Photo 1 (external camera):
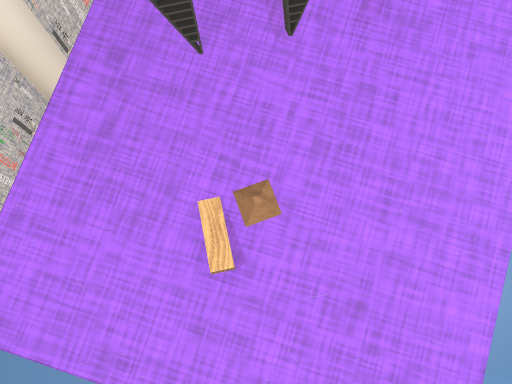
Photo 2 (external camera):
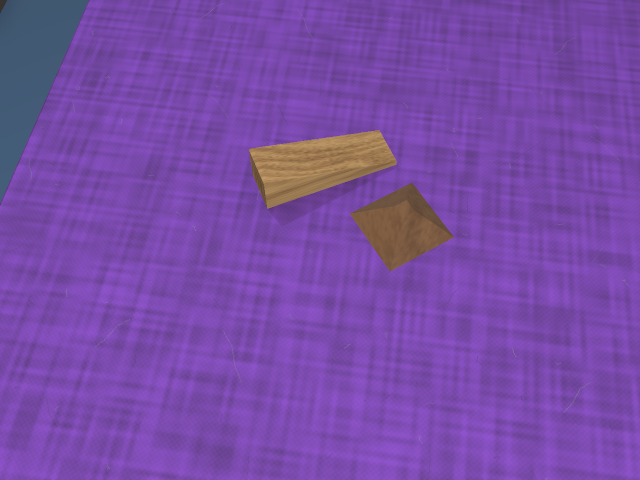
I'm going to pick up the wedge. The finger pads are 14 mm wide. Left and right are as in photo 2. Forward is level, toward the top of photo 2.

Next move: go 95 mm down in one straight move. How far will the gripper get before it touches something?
All the way
